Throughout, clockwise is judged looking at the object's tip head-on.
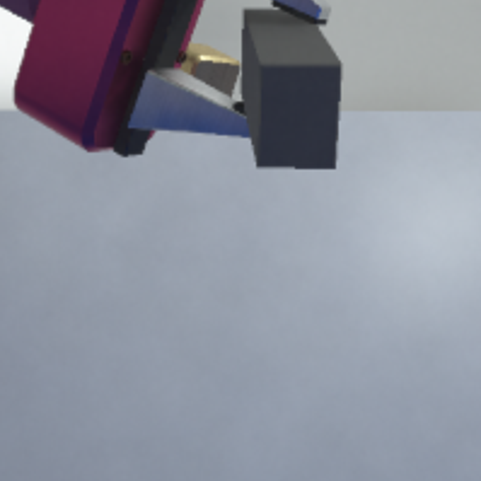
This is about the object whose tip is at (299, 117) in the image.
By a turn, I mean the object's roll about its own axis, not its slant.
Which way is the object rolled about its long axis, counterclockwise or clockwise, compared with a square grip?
Counterclockwise
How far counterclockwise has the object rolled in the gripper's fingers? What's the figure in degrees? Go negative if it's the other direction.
19
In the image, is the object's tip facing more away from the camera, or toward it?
Toward
